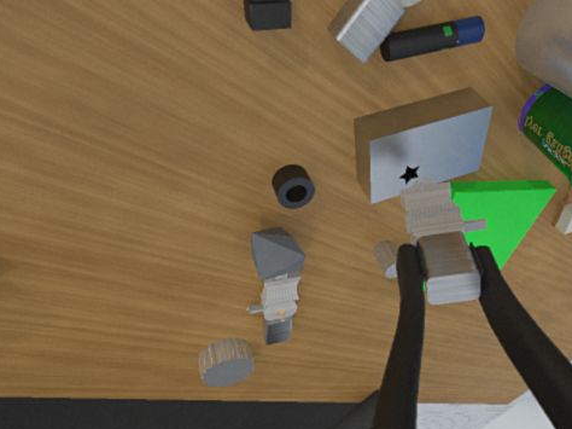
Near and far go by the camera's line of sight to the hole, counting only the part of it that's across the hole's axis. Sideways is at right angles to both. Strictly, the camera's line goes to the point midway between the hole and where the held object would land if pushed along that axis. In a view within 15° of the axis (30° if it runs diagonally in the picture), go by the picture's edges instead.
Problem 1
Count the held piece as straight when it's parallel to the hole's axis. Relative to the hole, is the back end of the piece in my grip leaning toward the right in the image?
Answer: No

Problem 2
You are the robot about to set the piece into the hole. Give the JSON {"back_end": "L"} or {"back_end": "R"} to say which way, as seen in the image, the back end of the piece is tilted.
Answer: {"back_end": "L"}

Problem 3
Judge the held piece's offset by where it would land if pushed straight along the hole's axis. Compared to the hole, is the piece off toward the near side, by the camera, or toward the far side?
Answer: Toward the near side, 2 mm.

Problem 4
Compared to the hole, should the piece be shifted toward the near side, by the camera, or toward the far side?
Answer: Toward the far side, 2 mm.

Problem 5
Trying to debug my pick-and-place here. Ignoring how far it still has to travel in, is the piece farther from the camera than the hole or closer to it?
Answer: Closer

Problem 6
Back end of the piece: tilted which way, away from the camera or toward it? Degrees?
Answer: Toward the camera, 21°

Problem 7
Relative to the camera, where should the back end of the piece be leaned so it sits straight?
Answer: Away from the camera

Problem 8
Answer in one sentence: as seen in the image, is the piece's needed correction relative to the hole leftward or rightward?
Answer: Its needed correction is leftward.
